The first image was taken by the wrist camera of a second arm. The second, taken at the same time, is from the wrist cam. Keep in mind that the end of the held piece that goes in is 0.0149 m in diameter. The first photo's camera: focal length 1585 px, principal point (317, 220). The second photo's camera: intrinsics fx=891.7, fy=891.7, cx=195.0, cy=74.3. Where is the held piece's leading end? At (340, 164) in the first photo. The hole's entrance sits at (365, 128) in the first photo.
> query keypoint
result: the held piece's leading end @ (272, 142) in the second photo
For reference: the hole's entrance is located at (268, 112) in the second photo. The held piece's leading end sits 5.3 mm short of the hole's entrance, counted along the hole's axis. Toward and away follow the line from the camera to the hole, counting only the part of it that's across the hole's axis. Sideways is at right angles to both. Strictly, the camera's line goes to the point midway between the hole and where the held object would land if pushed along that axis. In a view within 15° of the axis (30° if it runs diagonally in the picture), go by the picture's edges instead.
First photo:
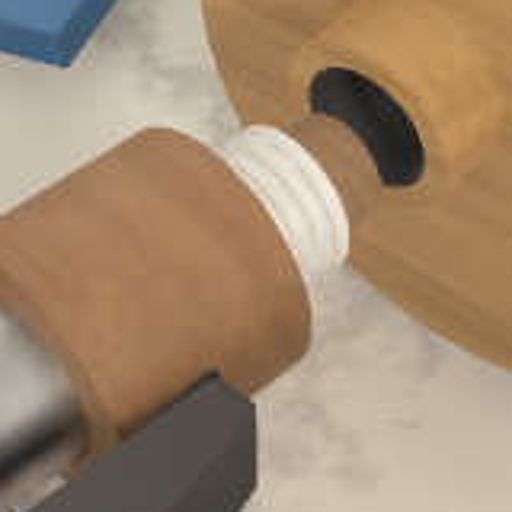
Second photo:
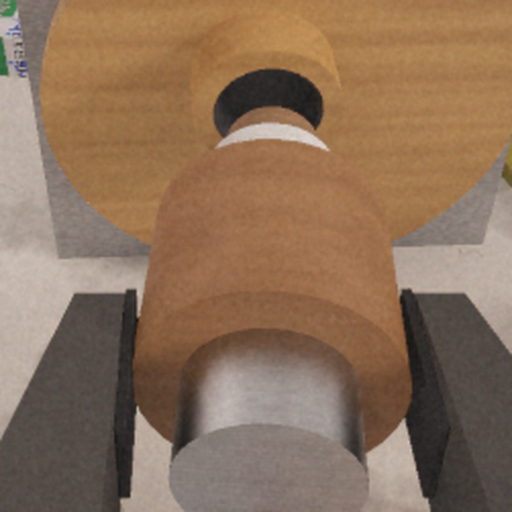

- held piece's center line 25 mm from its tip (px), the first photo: (188, 268)
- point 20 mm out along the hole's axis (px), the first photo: (261, 226)
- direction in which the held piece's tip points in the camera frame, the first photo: [0.72, -0.50, 0.49]
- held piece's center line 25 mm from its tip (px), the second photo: (270, 251)
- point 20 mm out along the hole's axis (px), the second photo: (281, 199)
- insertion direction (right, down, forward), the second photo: [-0.03, -0.61, 0.79]
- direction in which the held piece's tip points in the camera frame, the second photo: [0.08, -0.54, 0.84]
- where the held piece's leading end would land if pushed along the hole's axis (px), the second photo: (268, 121)
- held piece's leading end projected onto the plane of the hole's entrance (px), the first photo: (367, 139)
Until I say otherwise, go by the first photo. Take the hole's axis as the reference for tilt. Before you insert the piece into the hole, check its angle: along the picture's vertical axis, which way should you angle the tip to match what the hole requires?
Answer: Up
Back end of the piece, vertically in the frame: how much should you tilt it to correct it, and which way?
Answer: 7.8°, down
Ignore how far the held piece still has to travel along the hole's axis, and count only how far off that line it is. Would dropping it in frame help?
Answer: No
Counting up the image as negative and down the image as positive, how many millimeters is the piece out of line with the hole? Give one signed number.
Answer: +1.1 mm
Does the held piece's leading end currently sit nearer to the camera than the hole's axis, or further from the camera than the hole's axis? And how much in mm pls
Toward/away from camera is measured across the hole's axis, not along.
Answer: 1.5 mm further
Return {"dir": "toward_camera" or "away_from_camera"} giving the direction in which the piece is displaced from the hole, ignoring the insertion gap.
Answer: {"dir": "away_from_camera"}
